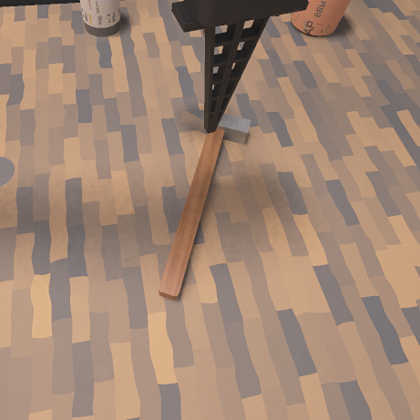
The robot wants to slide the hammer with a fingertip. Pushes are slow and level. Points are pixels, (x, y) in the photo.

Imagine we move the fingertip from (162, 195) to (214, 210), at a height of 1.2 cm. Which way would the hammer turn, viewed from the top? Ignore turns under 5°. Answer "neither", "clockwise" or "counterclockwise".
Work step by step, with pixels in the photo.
In the photo, it goes mostly right.
The center of mass is at (217, 135).
The push's line passes below the center of mass.
Pushing right, below the center of mass, turns it counterclockwise.
Answer: counterclockwise
